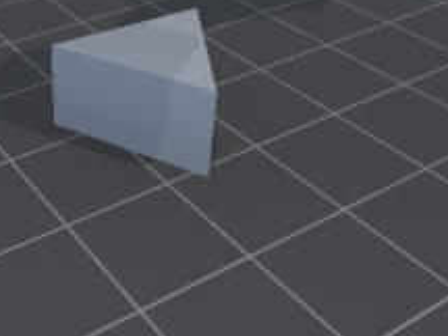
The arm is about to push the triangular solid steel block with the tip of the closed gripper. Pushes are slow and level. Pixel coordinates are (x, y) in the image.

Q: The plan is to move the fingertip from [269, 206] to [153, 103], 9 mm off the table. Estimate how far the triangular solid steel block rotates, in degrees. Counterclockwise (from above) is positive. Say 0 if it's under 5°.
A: 0
